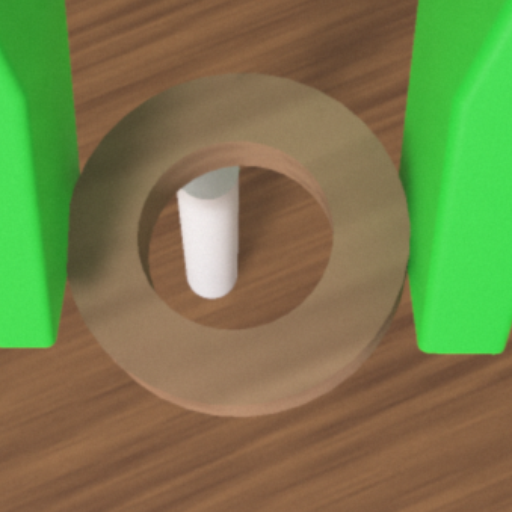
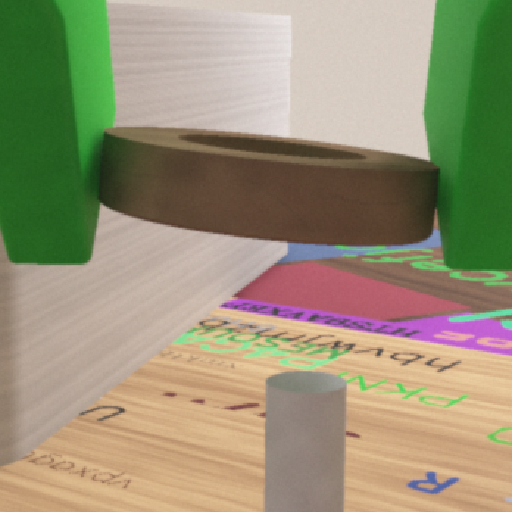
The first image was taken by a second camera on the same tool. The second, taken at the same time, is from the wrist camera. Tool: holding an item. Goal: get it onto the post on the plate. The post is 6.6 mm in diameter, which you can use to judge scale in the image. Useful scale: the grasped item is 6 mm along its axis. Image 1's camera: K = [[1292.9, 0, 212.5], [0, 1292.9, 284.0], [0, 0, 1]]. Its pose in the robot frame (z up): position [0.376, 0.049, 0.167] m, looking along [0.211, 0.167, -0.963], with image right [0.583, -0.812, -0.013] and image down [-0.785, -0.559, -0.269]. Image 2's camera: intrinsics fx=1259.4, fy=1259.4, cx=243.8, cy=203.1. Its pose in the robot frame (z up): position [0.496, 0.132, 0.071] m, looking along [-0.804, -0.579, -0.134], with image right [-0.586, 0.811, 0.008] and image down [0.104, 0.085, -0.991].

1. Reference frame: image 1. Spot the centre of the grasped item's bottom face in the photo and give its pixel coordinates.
(241, 253)
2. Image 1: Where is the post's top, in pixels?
(206, 169)
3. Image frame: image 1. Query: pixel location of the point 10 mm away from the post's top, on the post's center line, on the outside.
(205, 131)
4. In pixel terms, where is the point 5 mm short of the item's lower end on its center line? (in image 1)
(236, 237)
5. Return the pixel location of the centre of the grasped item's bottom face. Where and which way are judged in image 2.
(264, 216)
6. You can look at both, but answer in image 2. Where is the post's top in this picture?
(306, 381)
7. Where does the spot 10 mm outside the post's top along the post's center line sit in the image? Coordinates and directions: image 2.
(308, 259)
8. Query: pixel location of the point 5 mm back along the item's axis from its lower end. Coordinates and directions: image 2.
(270, 160)
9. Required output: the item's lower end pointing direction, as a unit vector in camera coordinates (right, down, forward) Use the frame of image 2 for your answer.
[-0.11, 0.99, 0.12]
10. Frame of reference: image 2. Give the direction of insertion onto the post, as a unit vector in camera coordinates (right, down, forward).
[-0.01, 0.99, 0.13]
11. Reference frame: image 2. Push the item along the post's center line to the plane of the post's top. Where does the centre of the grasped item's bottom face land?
(263, 343)
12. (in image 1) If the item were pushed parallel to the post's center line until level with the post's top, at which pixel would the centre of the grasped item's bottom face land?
(240, 288)
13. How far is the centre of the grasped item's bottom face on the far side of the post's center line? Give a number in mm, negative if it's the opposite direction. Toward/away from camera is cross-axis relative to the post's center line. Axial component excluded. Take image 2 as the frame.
+12.5
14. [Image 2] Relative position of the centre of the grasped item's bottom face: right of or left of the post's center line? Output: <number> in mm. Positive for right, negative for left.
-3.7
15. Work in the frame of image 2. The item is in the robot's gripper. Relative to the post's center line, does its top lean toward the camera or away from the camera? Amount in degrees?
1° away
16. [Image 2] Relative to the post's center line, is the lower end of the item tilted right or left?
Left
